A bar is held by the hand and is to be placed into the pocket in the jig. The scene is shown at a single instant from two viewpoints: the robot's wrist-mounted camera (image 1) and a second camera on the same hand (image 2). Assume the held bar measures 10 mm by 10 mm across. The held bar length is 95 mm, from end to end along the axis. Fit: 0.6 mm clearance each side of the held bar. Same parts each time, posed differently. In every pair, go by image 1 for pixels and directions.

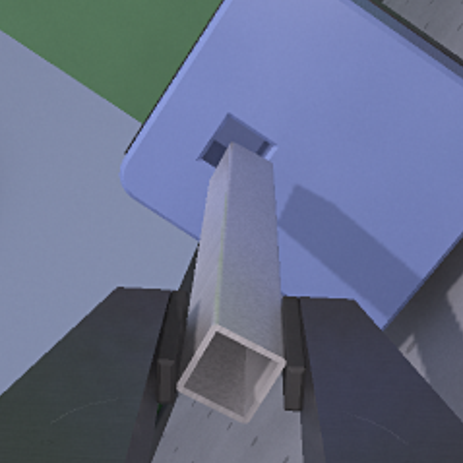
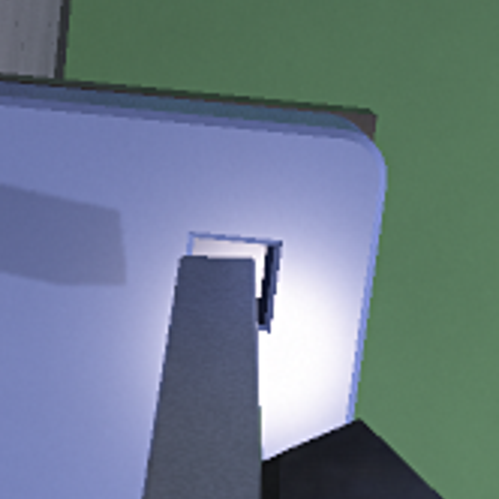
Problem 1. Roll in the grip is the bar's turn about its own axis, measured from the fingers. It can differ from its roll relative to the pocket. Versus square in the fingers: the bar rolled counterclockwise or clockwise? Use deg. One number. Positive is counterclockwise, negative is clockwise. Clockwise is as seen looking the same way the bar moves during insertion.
-26

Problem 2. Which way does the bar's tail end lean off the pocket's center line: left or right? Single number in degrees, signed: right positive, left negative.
2

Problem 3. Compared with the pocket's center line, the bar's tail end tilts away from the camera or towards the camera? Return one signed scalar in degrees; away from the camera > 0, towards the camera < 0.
-3

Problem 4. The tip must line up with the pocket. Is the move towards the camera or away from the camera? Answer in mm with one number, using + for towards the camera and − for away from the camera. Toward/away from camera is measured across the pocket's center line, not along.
1.0

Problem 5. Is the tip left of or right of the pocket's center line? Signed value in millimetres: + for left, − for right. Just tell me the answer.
-1.8

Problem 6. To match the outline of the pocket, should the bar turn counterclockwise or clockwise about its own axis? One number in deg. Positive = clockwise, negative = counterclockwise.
5

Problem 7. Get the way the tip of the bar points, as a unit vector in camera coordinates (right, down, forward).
[0.07, -0.37, 0.93]

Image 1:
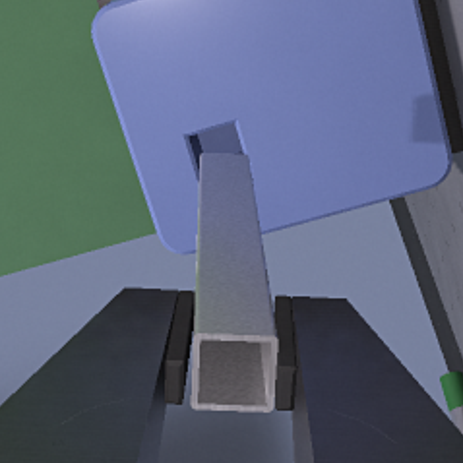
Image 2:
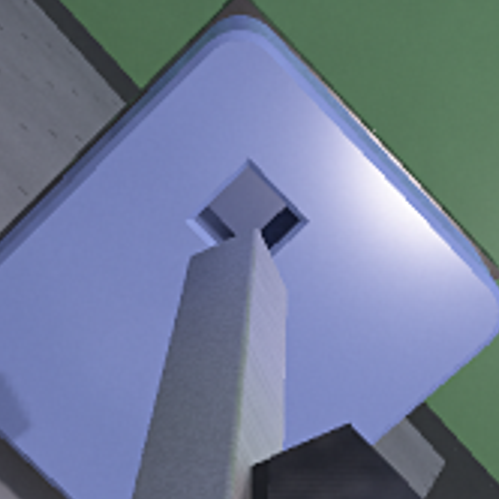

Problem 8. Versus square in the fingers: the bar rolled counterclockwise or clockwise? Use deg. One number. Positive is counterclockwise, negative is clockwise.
0

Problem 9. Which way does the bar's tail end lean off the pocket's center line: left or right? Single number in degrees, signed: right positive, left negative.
2

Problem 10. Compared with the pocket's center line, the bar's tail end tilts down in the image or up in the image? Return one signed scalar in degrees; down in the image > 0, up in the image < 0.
-1

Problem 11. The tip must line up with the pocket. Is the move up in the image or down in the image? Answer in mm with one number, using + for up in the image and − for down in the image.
-1.2

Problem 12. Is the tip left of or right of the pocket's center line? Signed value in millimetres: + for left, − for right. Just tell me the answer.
-2.0

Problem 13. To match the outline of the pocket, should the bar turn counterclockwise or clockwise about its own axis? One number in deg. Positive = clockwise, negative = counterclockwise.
-19

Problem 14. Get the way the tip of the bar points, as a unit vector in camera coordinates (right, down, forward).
[0.02, -0.36, 0.93]

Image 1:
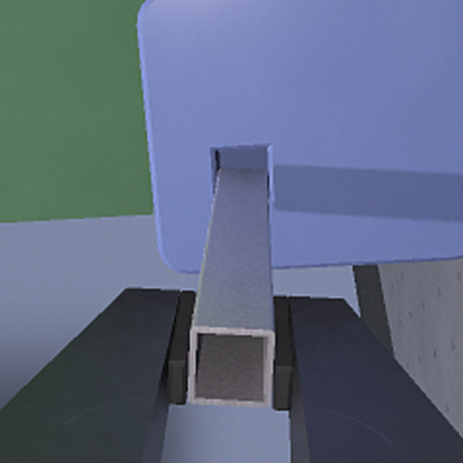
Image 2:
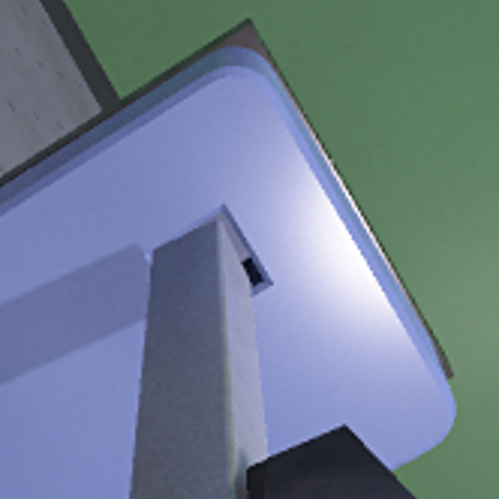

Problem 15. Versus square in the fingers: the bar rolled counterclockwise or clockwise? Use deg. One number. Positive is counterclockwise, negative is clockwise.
0

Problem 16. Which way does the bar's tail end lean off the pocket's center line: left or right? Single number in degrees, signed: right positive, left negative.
0

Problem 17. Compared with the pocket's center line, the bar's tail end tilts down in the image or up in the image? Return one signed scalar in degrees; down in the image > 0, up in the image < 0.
-3

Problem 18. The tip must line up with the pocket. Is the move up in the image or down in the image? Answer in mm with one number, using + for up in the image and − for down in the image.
1.9

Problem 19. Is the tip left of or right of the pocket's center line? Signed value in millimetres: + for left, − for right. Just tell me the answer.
0.0

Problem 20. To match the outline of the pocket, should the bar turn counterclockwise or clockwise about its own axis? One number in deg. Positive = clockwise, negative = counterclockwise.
-6

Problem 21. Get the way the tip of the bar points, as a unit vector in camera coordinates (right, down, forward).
[0.07, -0.32, 0.94]
